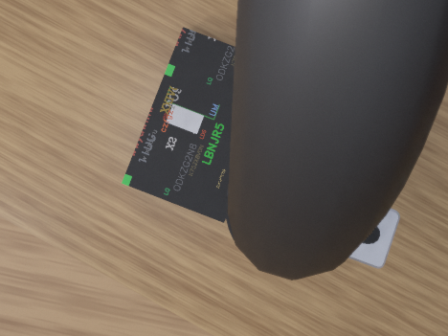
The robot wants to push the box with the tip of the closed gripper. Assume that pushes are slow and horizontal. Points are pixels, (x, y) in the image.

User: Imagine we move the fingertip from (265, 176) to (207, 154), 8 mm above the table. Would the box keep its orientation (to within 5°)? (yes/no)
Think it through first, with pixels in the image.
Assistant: In the image, it goes mostly left.
The center of mass is at (204, 123).
The push's line passes below the center of mass.
Pushing left, below the center of mass, turns it clockwise.
Answer: no
